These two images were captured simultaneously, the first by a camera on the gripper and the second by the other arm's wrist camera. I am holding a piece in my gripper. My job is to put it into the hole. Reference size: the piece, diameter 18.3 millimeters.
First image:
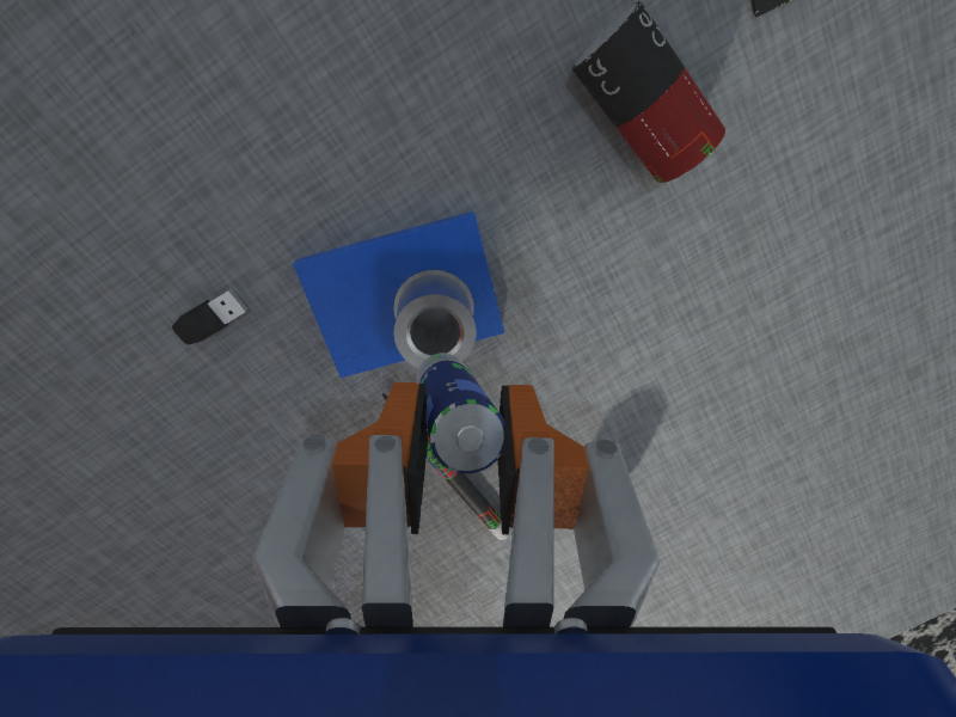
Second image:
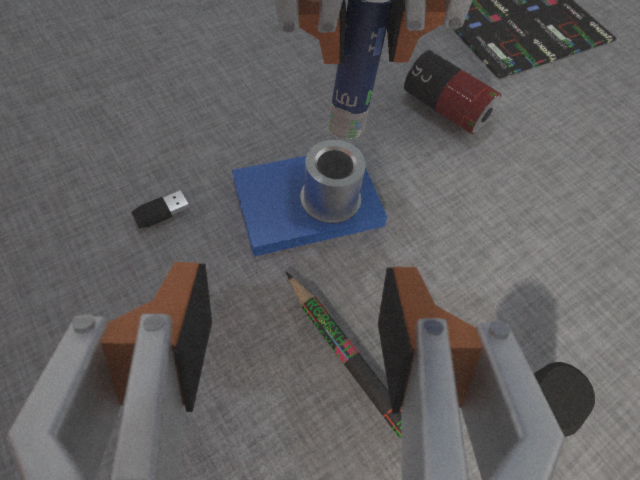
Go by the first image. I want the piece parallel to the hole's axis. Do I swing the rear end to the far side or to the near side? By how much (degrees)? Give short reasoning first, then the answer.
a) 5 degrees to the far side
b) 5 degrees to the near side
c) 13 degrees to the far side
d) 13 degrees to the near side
Tip at (442, 377)
50 mm back along its center line: (461, 418)
If it were straight, that would be at (447, 457)
The difference has a component of 35.2 px to the near side
At about 3.2 px/mm, that's 35.2 / 3.2 = 11.0 mm
Its rear end leans asin(11.0 / 50) = 13° that way, so its tip points to the far side
Final answer: c

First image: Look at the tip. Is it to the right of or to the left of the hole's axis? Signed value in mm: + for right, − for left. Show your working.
Tip at (442, 377), hole at (435, 334)
Gap along the axis ≈ 32.2 mm
Pushed straight in, it lands at (440, 344)
Its miss has a component of 4.5 px right
Scale that way ≈ 2.41 px/mm
Offset = 4.5 / 2.41 = 1.9 mm
Final answer: 1.9

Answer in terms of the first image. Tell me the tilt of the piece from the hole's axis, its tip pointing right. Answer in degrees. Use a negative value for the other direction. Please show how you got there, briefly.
Tip at (442, 377)
50 mm back along its center line: (461, 418)
If it were straight, that would be at (447, 457)
The difference has a component of 15.1 px right
At about 3.76 px/mm, that's 15.1 / 3.76 = 4.0 mm
Its rear end leans asin(4.0 / 50) = 5° that way, so its tip points left
Final answer: -5

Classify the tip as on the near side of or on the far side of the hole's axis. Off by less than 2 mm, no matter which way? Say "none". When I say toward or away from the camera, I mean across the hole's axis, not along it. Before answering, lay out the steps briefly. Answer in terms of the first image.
The first image: tip at (442, 377), hole at (435, 334)
The second image: tip at (345, 128), hole at (335, 162)
Let g be the gap along the axis, d the offset away from the first image's camera, and s the offset to the right in the first image
s ≈ 1.9 mm
In the first image it looks 15.8 mm out along the axis: 0.35 g + 0.94 d - 0.01 s = 15.8
In the second image it looks 17.2 mm out along the axis: 0.64 g - 0.75 d + 0.14 s = 17.2
Solving: g = 32.2 mm, d = 4.9 mm
Final answer: far side

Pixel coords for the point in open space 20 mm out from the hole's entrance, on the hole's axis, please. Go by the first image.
(436, 352)

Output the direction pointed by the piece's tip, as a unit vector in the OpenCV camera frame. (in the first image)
[-0.18, -0.18, 0.97]

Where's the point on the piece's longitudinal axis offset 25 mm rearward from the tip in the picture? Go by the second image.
(354, 83)

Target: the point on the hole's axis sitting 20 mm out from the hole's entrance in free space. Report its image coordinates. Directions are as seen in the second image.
(338, 138)

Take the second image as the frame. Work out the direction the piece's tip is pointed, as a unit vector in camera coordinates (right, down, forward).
[-0.13, 0.69, 0.72]

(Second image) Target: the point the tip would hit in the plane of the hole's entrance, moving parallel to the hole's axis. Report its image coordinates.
(339, 169)
